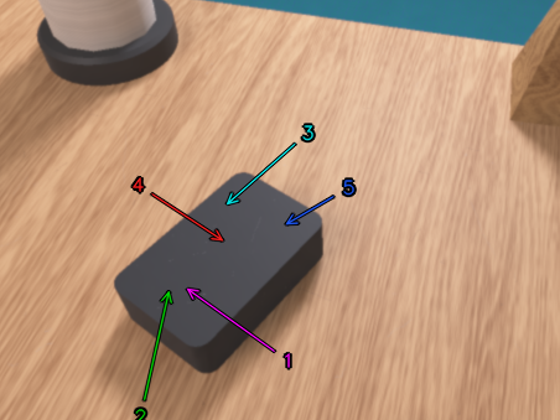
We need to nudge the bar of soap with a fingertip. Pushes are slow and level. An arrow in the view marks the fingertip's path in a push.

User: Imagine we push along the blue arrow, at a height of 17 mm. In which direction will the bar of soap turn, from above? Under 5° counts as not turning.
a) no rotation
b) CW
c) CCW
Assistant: a
